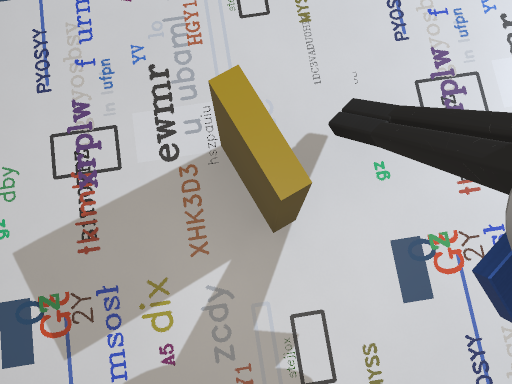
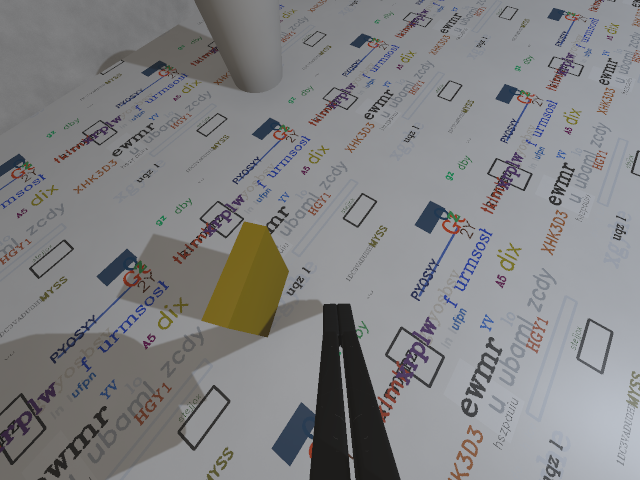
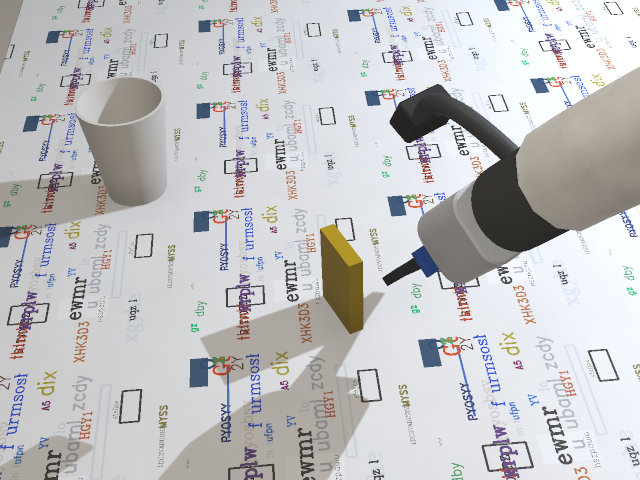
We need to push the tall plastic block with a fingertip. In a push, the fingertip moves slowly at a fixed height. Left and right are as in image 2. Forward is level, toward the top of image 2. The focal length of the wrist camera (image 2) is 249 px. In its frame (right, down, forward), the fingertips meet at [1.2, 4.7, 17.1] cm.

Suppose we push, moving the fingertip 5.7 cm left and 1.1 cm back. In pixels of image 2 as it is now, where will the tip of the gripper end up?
[253, 325]

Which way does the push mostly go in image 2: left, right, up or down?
left

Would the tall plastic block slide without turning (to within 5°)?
No.
